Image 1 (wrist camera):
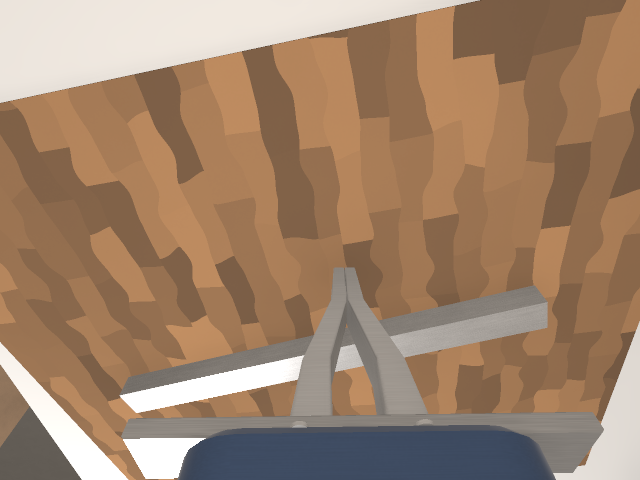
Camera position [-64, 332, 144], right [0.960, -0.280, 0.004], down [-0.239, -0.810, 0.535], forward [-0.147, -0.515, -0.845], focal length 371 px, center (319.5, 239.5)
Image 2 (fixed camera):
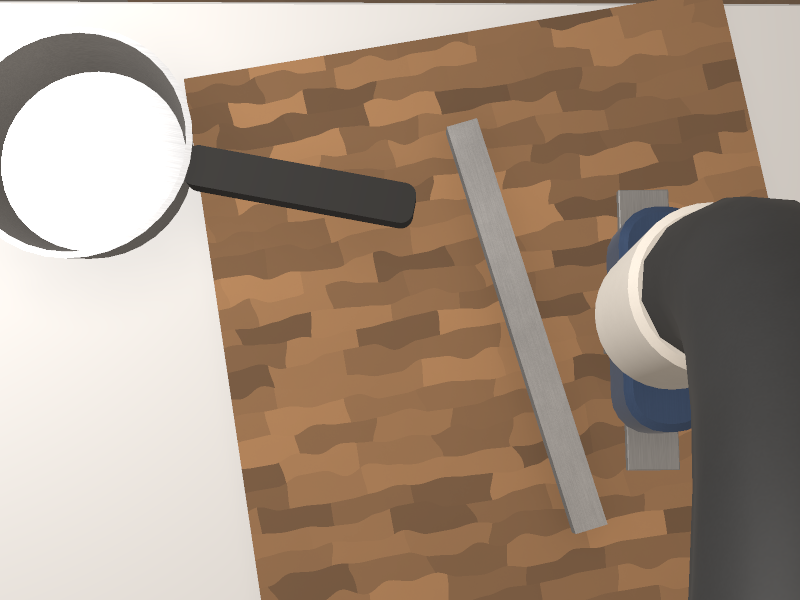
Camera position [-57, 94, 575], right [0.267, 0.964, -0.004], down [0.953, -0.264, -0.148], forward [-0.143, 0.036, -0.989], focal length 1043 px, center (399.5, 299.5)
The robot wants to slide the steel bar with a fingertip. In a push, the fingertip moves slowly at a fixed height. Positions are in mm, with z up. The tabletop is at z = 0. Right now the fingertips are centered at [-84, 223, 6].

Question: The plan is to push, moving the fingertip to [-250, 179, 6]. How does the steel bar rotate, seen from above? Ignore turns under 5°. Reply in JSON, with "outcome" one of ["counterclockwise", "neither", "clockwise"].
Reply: {"outcome": "neither"}

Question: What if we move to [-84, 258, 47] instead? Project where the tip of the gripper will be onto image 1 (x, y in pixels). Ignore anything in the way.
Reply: [324, 276]

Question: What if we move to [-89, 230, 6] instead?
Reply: [327, 271]
